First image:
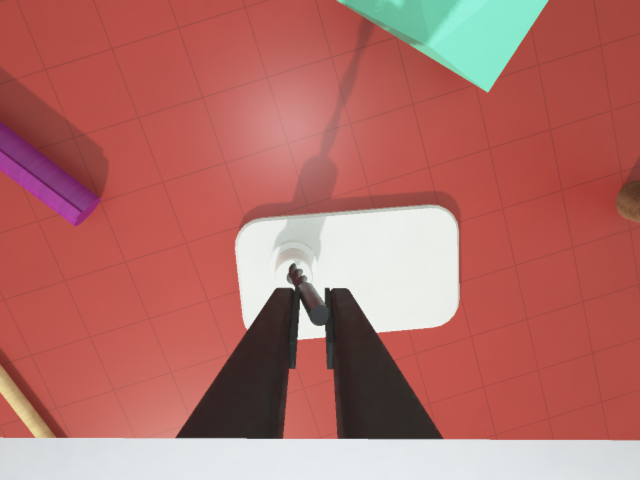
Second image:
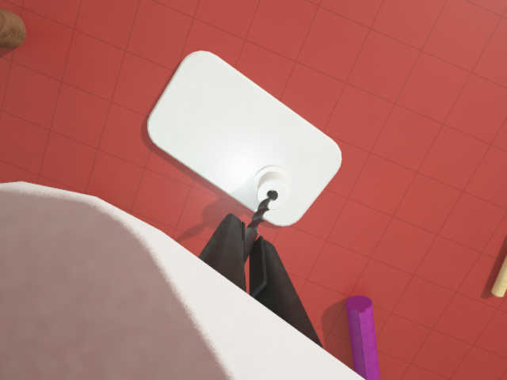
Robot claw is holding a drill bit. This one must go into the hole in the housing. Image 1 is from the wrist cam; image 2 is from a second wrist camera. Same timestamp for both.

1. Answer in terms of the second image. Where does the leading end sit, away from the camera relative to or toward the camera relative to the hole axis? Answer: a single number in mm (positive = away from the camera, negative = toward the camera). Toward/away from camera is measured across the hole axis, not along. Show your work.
The second image: leading end at (266, 202), hole at (272, 195)
The first image: leading end at (294, 269), hole at (293, 277)
Let g be the gap along the axis, d the offset away from the second image's camera, and s the offset to the right in the second image
s ≈ -1.9 mm
In the second image it looks 2.9 mm out along the axis: 0.29 g + 0.96 d + 0.02 s = 2.9
In the first image it looks -2.4 mm out along the axis: 0.29 g - 0.79 d + 0.54 s = -2.4
Solving: g = 2.0 mm, d = 2.5 mm
=> +2.5
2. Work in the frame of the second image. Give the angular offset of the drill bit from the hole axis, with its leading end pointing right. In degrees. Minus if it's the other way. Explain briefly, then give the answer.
Leading end at (266, 202)
30 mm back along its center line: (251, 232)
If it were straight, that would be at (263, 231)
The difference has a component of 12.2 px left
At about 3.09 px/mm, that's 12.2 / 3.09 = 3.9 mm
Its rear end leans asin(3.9 / 30) = 7° that way, so its leading end points right
=> +7
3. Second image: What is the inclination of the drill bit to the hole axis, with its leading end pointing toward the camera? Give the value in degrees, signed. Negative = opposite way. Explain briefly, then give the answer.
Leading end at (266, 202)
30 mm back along its center line: (251, 232)
If it were straight, that would be at (263, 231)
The difference has a component of 2.8 px away from the camera
At about 2.87 px/mm, that's 2.8 / 2.87 = 1.0 mm
Its rear end leans asin(1.0 / 30) = 2° that way, so its leading end points toward the camera
=> +2
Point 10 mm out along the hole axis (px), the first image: (293, 287)
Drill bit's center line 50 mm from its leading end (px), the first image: (316, 309)
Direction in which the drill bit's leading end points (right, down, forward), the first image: [-0.15, -0.12, 0.98]
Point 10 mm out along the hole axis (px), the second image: (271, 203)
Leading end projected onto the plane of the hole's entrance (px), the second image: (266, 200)
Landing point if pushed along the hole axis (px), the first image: (294, 268)
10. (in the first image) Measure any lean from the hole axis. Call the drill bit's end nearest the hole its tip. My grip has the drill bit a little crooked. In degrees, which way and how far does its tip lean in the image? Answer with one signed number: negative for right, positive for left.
5°
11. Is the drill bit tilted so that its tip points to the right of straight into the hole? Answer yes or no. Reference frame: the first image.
no
